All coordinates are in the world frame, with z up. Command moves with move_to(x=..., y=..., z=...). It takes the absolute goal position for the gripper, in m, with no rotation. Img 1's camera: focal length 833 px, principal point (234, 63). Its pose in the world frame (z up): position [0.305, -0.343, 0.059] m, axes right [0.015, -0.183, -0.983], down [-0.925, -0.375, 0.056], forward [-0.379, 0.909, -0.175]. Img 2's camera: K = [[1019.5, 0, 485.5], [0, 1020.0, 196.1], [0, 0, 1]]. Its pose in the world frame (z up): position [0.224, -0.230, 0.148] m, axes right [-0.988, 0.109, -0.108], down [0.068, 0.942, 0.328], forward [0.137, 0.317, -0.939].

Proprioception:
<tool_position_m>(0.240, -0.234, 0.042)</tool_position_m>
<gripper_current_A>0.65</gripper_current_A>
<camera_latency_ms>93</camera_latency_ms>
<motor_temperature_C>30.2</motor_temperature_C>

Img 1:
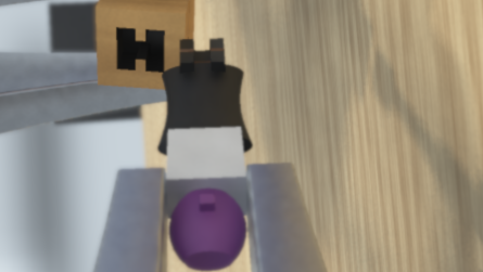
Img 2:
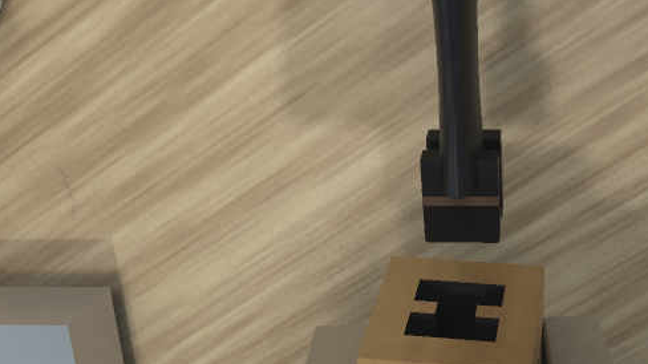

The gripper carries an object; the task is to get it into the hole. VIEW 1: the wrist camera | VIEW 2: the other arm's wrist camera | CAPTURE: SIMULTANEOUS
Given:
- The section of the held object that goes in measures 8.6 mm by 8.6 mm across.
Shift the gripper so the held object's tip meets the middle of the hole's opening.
move_to(x=0.240, y=-0.229, z=0.054)
